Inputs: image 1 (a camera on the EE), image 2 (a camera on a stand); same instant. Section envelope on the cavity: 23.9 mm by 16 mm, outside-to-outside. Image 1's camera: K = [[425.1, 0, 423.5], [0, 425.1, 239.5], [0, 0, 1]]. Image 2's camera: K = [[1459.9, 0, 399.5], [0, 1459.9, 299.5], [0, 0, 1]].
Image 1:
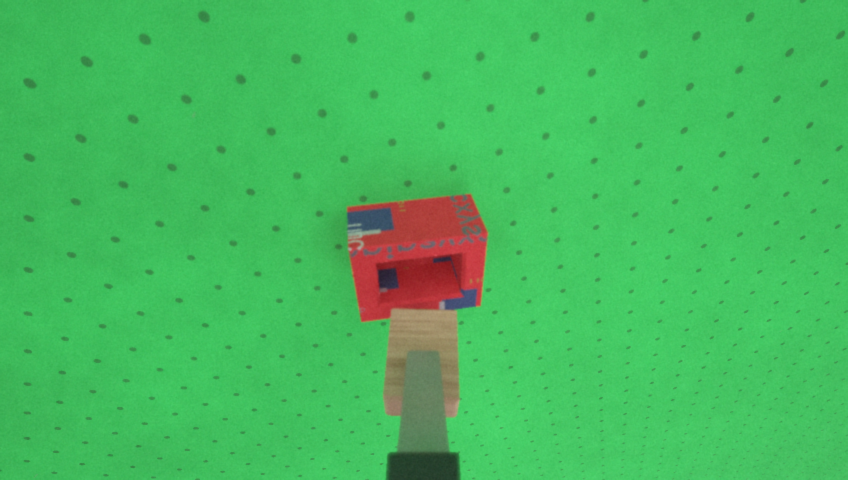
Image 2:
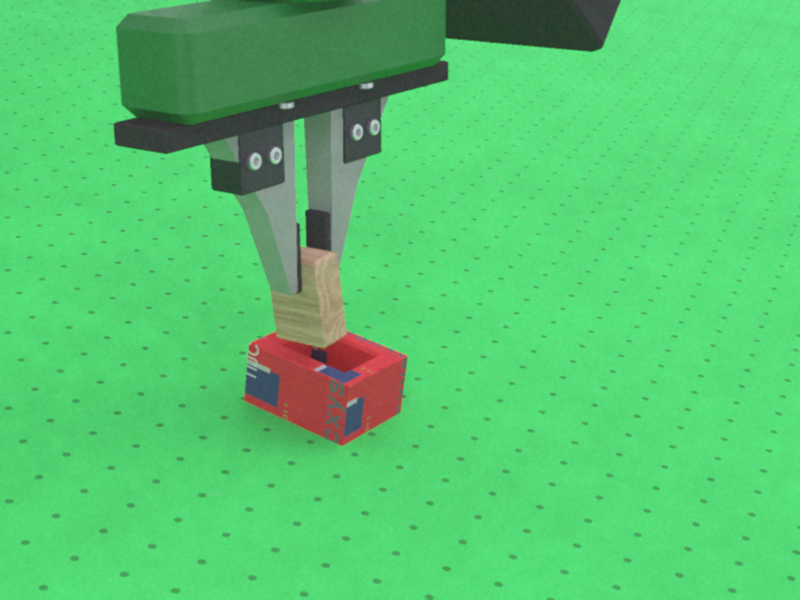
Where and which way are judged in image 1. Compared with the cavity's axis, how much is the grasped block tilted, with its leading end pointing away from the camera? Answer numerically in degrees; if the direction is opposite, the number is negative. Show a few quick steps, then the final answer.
Leading end at (424, 317)
10 mm back along its center line: (423, 349)
If it were straight, that would be at (429, 346)
The difference has a component of 1.8 px further from the camera
At about 2.26 px/mm, that's 1.8 / 2.26 = 0.8 mm
Its tail end leans asin(0.8 / 10) = 5° that way, so its leading end points nearer to the camera
Answer: -5
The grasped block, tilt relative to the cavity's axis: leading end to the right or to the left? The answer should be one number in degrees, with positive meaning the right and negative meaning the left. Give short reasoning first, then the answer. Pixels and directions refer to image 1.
Leading end at (424, 317)
10 mm back along its center line: (423, 349)
If it were straight, that would be at (429, 346)
The difference has a component of 7.4 px to the left
At about 3.76 px/mm, that's 7.4 / 3.76 = 2.0 mm
Its tail end leans asin(2.0 / 10) = 12° that way, so its leading end points to the right
Answer: 12
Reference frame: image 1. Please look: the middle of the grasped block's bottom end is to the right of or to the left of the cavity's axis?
Left
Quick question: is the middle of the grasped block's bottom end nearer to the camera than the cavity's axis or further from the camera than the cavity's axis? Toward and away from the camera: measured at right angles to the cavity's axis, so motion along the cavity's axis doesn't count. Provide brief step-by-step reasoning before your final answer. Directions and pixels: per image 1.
Image 1: leading end at (424, 317), cavity at (420, 281)
Image 2: leading end at (312, 337), cavity at (328, 348)
Let g be the gap along the axis, d the offset away from image 1's camera, and s the offset to the right in image 1
s ≈ -1.3 mm
In image 1 it looks 10.3 mm out along the axis: 0.71 g + 0.7 d + 0.01 s = 10.3
In image 2 it looks 2.6 mm out along the axis: 0.9 g - 0.38 d - 0.21 s = 2.6
Solving: g = 6.2 mm, d = 8.5 mm
Answer: Further
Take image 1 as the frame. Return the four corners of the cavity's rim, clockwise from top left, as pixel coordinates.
(376, 265), (463, 254), (461, 295), (381, 305)
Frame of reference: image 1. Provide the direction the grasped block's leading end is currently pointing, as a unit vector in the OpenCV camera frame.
[0.03, -0.71, 0.70]
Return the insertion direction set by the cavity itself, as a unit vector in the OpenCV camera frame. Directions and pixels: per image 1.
[-0.16, -0.63, 0.76]
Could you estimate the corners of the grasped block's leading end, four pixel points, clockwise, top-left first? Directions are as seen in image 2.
(281, 338), (300, 328), (342, 337), (324, 348)
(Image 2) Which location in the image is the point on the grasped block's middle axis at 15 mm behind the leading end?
(305, 289)
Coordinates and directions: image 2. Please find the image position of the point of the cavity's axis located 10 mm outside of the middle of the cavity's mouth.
(332, 317)
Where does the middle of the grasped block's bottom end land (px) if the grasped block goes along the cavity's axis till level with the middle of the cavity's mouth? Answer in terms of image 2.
(310, 357)
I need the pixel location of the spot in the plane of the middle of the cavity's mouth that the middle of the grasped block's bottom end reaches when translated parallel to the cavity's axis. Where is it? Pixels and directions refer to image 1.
(420, 301)
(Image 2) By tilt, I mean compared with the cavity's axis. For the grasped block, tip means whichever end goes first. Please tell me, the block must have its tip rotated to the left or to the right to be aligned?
To the left.
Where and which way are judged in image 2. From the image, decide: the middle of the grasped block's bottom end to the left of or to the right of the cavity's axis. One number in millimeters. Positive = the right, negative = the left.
-5.2
